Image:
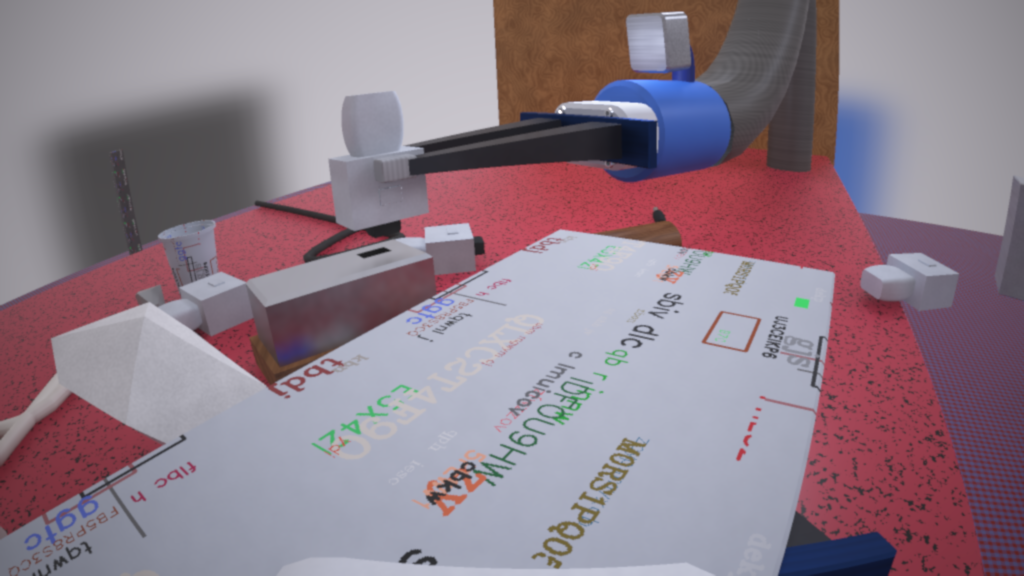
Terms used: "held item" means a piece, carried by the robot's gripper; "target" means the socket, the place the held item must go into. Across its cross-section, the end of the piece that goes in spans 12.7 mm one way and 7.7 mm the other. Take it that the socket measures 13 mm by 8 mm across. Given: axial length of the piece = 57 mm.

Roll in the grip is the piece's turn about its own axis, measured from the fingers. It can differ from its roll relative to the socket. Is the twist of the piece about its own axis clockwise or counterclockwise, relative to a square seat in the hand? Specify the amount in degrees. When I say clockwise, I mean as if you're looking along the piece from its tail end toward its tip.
3 deg counterclockwise

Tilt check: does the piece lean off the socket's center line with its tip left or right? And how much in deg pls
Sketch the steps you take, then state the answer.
Tip at (384, 233)
50 mm back along its center line: (371, 110)
If it were straight, that would be at (371, 110)
The difference has a component of 0.1 px right
At about 2.58 px/mm, that's 0.1 / 2.58 = 0.0 mm
Its tail end leans asin(0.0 / 50) = 0° that way
Final answer: 0 deg

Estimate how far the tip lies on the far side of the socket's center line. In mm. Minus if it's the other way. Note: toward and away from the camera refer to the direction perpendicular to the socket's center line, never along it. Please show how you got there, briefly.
Tip at (384, 233), socket at (374, 252)
Gap along the axis ≈ 7.3 mm
Pushed straight in, it lands at (386, 250)
Its miss has a component of 0.2 px away from the camera
Scale that way ≈ 0.71 px/mm
Offset = 0.2 / 0.71 = 0.3 mm
Final answer: 0.3

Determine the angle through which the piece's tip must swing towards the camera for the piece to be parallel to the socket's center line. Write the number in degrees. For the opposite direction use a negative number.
0
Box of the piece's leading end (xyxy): [368, 228, 400, 238]
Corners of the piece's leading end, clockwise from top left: (368, 235), (392, 228), (400, 231), (375, 238)
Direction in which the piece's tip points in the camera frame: [0.04, 0.92, 0.38]
